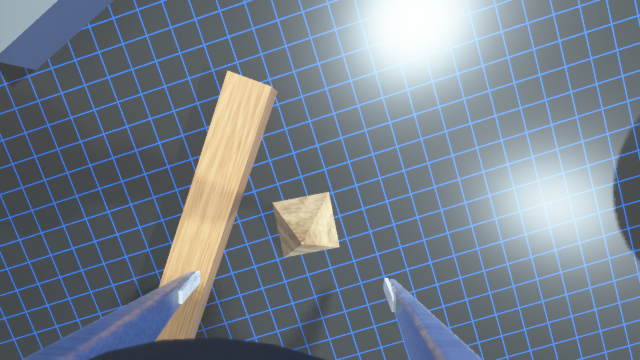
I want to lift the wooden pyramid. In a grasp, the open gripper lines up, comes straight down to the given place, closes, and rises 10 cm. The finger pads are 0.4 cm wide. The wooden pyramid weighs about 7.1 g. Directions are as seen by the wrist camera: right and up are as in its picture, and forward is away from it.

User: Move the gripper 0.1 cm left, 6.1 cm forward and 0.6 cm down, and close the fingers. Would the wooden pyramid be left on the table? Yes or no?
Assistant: Yes

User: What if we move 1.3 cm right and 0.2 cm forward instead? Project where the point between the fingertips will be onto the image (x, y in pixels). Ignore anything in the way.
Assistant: [328, 278]

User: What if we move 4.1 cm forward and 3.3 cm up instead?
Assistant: [298, 186]

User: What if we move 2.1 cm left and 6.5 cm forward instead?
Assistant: [262, 247]

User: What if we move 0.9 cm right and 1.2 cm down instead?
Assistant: [317, 313]

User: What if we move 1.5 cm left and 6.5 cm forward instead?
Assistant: [272, 247]

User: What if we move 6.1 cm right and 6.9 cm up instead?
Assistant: [461, 88]

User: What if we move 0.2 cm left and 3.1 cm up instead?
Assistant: [287, 192]
